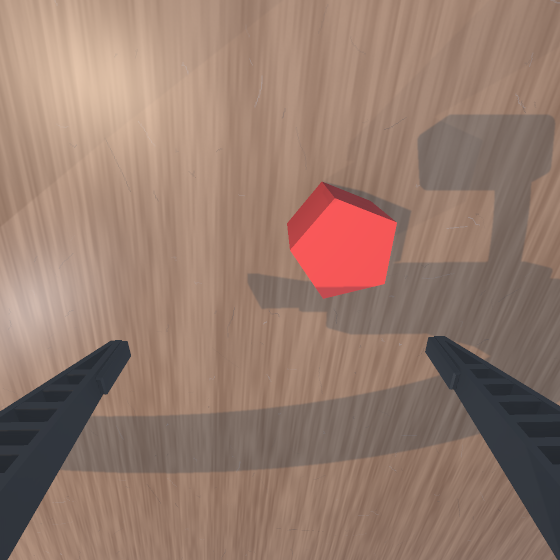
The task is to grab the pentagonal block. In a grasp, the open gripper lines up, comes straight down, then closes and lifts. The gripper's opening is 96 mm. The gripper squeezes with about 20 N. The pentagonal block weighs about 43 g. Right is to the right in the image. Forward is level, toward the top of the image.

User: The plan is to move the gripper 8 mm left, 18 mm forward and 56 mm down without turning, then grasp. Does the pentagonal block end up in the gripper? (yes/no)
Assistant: no

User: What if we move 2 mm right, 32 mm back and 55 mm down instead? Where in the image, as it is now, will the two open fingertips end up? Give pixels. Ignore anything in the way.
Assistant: (187, 332) and (374, 330)

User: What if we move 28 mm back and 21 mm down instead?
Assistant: (162, 371) and (393, 368)

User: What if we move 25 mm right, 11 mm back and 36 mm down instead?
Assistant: (226, 317) and (445, 314)
